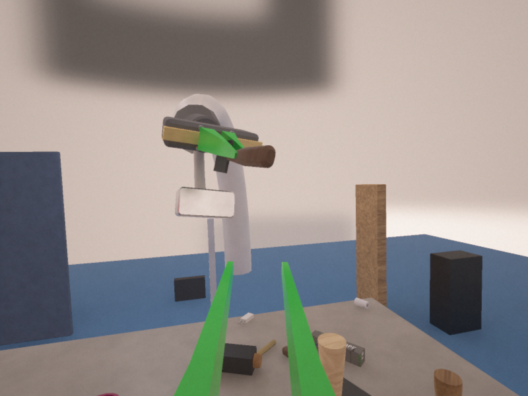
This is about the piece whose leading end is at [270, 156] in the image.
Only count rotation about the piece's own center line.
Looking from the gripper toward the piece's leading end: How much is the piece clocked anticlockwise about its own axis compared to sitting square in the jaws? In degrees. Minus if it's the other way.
6
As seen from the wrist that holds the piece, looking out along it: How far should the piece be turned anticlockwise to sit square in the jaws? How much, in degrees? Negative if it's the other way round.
-6
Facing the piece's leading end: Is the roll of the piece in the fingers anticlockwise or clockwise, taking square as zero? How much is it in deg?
6° clockwise
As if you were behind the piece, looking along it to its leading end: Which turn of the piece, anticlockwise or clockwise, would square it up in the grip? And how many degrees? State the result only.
6° clockwise
